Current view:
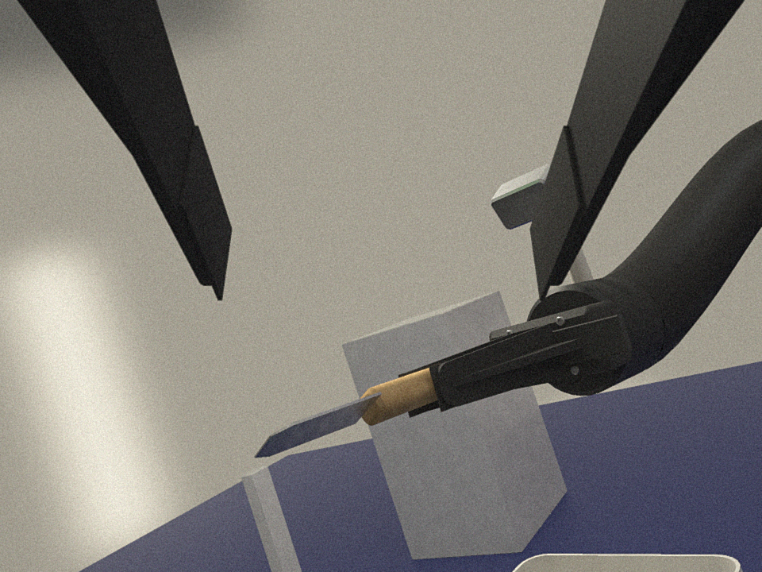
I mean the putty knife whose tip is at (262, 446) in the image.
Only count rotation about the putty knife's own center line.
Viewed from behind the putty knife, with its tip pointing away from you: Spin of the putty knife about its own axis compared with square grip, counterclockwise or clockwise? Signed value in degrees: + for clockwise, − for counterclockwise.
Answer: 25
